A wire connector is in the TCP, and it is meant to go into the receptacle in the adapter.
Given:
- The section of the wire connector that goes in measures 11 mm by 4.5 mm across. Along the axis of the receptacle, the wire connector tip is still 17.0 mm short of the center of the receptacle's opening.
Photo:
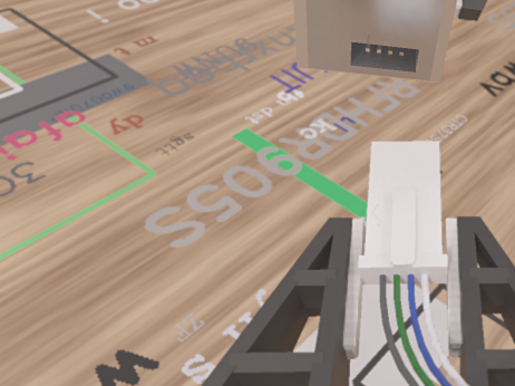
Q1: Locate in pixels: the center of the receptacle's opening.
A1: (384, 57)
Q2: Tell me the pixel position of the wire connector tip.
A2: (406, 149)
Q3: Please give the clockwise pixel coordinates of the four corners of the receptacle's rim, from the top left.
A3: (351, 41), (419, 49), (415, 72), (350, 65)
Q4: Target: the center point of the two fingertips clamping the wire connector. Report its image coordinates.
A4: (405, 224)
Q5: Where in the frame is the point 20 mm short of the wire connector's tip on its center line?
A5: (404, 252)
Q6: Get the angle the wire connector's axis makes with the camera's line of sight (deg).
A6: 49°
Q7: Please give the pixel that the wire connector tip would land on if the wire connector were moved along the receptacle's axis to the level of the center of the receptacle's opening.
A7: (407, 78)
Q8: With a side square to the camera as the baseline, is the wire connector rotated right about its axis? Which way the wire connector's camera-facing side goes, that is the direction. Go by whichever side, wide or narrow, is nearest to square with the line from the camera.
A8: no
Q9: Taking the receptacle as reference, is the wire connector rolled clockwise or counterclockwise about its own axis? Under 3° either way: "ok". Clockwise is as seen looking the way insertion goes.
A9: counterclockwise
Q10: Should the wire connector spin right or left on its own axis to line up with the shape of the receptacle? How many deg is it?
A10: right, 8°
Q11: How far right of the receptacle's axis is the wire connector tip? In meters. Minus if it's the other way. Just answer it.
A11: 0.004
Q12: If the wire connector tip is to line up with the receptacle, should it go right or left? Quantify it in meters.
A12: left, 0.004 m
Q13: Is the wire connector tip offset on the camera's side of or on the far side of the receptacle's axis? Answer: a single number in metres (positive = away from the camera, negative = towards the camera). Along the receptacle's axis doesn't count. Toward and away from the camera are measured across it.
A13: 0.005
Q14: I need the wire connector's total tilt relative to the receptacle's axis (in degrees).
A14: 0°
